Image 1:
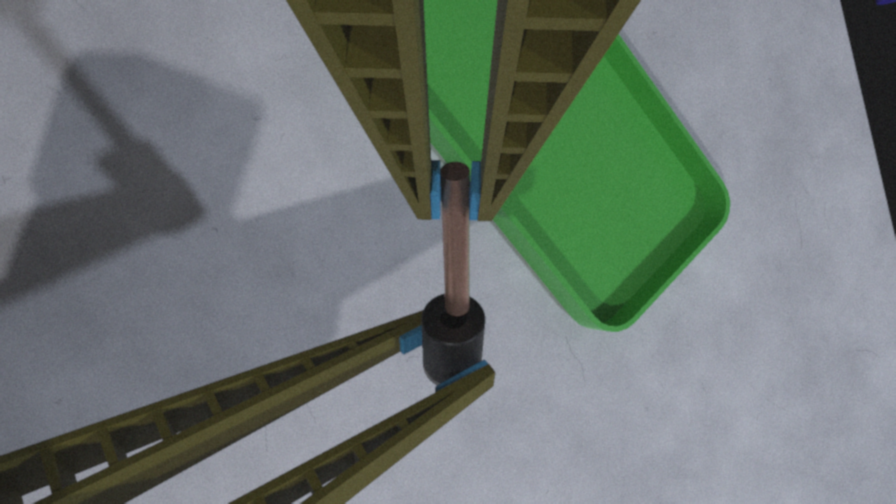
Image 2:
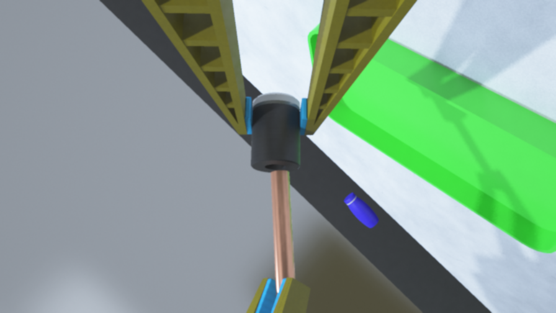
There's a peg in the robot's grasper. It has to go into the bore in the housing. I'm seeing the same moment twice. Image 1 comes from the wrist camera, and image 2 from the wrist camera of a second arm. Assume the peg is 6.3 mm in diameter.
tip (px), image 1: [457, 306]
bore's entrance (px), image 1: [453, 317]
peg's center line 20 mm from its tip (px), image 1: [456, 253]
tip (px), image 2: [279, 172]
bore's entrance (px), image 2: [275, 167]
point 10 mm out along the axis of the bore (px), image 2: [274, 196]
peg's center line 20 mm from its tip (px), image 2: [282, 232]
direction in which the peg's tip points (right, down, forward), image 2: [-0.05, -0.96, 0.28]
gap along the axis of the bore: 1.4 mm
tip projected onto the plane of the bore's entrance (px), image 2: [279, 168]
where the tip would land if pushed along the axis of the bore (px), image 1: [457, 309]

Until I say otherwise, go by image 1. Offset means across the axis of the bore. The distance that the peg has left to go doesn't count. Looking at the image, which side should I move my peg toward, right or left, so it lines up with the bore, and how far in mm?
Left, 0.9 mm

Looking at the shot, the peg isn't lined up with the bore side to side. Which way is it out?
Right

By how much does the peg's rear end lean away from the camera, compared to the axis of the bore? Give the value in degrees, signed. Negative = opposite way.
3

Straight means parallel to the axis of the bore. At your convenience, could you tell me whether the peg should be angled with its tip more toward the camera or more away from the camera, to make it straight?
Away

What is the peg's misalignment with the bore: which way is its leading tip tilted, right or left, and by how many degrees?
Right, 2 degrees

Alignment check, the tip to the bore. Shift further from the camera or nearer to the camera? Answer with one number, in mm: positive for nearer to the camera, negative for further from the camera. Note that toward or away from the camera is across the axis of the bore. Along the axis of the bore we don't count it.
2.5

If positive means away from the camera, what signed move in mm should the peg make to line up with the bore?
-2.5 mm

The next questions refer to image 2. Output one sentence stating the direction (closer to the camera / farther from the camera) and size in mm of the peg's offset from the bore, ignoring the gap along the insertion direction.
The peg is 2.1 mm farther from the camera.

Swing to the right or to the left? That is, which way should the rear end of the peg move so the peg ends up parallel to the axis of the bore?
left
